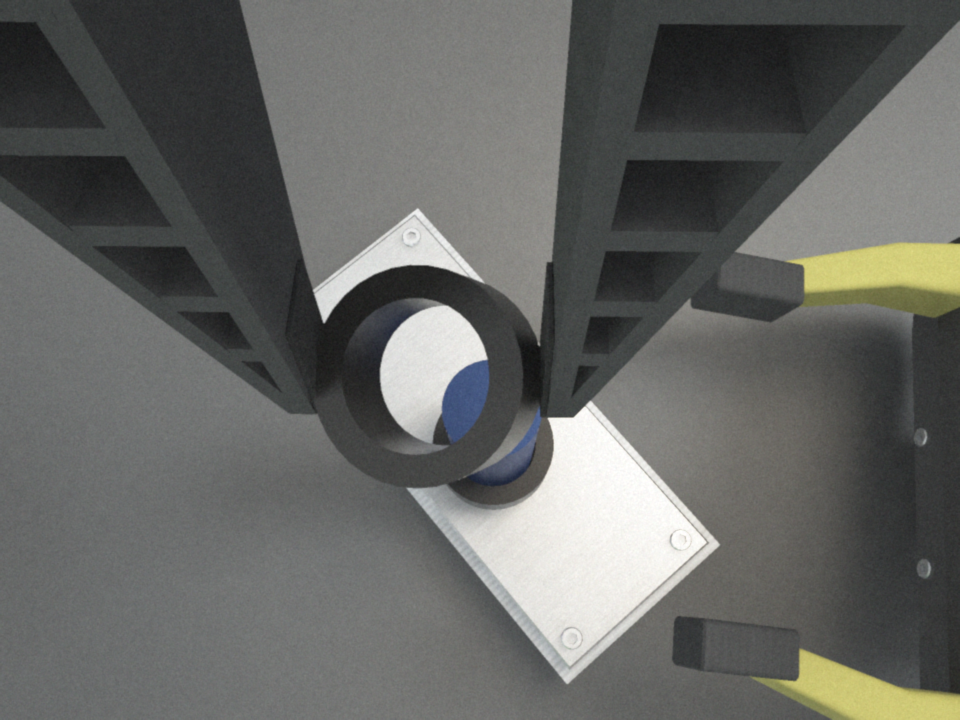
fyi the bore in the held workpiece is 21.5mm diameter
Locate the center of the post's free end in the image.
[491, 408]

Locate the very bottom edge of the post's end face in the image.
[492, 458]

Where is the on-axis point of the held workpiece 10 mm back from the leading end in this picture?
[424, 376]

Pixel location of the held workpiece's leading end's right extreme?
[543, 375]

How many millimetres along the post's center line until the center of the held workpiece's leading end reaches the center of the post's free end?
Can't tell exactly from nearly end-on: about 28 to 46 mm. A look from the side would settle it.

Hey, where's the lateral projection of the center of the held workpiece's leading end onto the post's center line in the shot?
[490, 354]

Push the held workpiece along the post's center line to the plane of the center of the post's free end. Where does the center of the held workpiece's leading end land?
[457, 424]

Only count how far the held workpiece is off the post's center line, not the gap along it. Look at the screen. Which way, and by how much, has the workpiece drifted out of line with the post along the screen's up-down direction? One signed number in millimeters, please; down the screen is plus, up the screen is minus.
+3 mm

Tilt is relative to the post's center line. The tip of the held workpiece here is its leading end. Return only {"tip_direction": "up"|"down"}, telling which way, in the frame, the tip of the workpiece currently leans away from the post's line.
{"tip_direction": "up"}

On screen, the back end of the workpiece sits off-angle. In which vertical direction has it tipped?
Down

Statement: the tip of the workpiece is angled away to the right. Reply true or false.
true

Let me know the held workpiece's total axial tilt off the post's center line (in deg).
20
